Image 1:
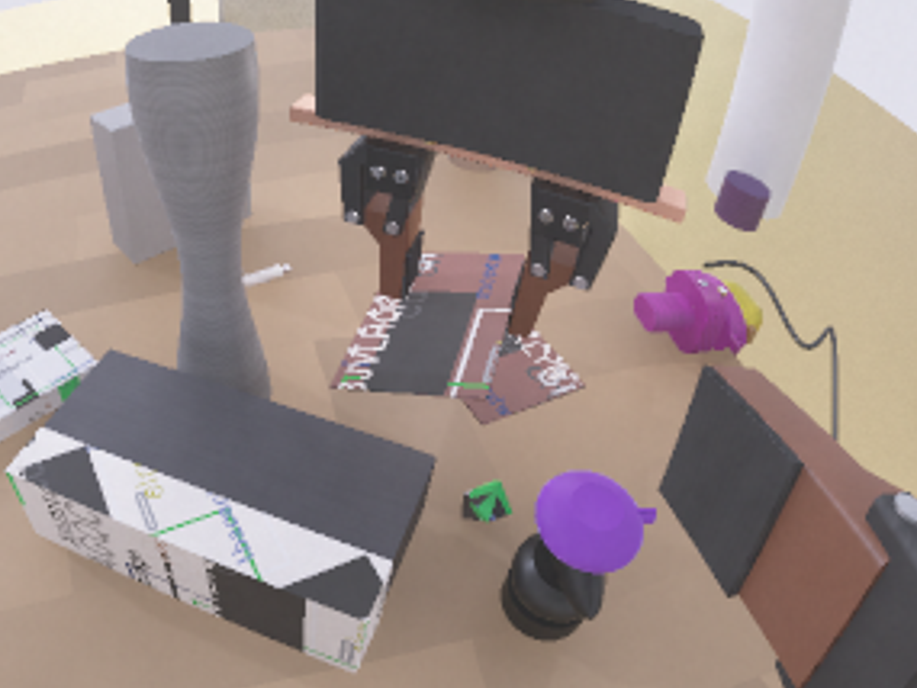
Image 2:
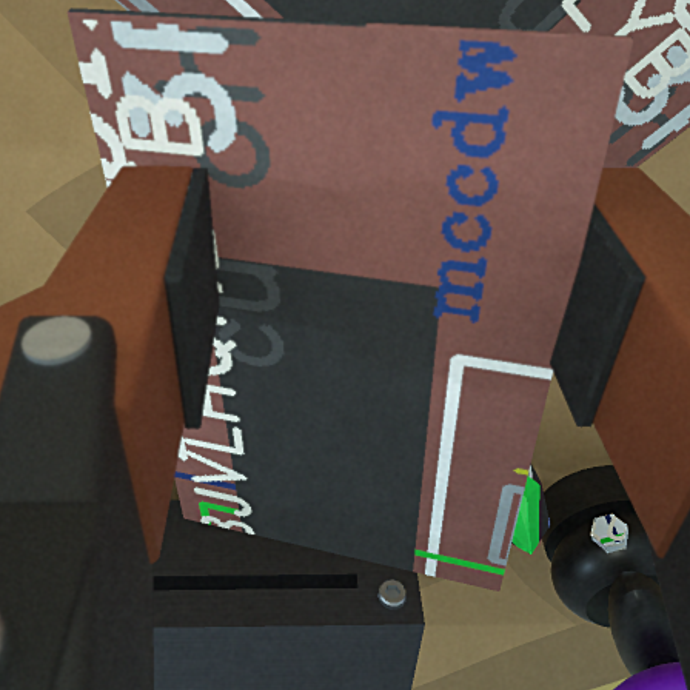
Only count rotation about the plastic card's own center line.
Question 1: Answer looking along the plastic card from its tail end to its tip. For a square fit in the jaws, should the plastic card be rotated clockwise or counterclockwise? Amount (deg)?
counterclockwise, 16°
